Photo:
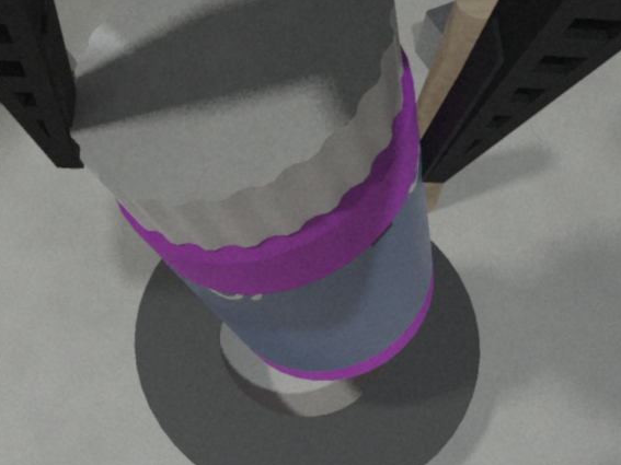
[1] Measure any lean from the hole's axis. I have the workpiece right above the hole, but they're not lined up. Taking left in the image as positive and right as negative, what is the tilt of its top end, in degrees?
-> 17°
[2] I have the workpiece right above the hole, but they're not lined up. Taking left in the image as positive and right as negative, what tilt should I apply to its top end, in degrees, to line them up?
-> -17°
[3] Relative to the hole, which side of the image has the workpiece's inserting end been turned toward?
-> Right
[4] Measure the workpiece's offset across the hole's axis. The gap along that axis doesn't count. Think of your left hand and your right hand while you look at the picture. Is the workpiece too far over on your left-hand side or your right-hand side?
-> It's too far over on the right-hand side.
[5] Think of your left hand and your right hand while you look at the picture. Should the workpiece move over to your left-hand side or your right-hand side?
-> It should move over to the left-hand side.
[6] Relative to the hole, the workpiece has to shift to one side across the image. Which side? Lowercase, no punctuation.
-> left
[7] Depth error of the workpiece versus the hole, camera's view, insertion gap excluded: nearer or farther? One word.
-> nearer
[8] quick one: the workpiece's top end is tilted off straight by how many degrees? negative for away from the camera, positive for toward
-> +6°
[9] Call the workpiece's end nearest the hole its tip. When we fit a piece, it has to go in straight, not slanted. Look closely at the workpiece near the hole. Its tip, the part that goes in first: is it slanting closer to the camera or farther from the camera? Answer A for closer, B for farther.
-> B
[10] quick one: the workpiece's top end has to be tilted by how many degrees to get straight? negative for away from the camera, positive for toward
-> -6°
